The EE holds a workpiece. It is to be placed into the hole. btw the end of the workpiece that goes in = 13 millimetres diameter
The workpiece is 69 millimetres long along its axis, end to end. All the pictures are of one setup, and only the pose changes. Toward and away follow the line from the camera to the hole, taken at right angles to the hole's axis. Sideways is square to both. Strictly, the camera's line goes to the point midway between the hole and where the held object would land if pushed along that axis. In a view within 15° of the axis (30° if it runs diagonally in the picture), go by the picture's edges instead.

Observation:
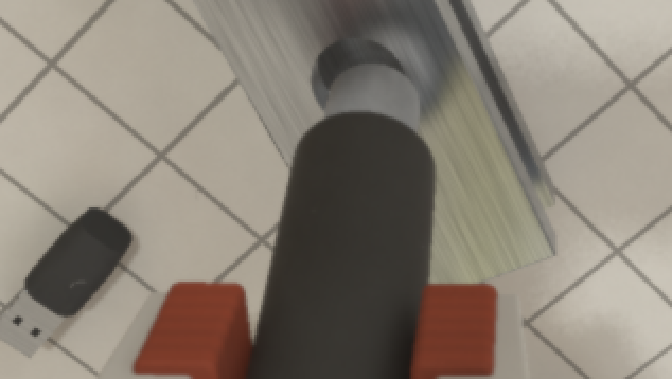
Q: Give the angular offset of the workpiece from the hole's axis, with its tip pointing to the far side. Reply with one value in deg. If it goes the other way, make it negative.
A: -9
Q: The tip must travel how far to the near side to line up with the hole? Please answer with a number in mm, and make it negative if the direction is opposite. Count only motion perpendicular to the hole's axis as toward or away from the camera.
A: 1.4
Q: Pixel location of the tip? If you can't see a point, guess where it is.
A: (374, 101)
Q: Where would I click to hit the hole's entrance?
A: (358, 83)
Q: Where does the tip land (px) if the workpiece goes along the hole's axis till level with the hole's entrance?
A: (375, 98)
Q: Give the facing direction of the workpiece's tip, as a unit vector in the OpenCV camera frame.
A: [-0.04, -0.66, 0.75]

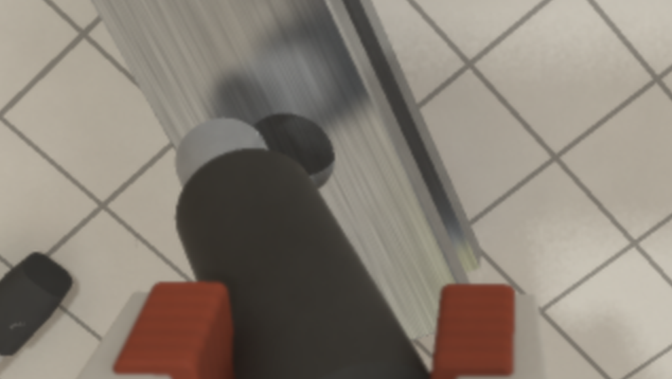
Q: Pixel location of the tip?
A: (221, 158)
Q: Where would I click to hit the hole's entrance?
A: (289, 155)
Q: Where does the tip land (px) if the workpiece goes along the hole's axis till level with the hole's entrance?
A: (232, 135)
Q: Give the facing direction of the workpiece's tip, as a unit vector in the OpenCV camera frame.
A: [-0.41, -0.51, 0.76]

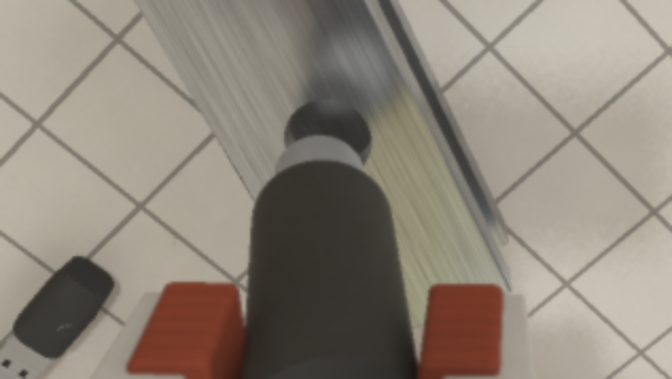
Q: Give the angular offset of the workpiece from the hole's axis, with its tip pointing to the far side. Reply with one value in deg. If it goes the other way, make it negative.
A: 4
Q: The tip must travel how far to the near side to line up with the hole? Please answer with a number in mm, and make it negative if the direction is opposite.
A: -0.1
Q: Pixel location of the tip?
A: (319, 175)
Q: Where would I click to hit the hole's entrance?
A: (328, 140)
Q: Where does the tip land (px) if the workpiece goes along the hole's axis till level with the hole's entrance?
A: (328, 139)
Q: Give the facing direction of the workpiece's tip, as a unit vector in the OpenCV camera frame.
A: [-0.18, -0.47, 0.86]
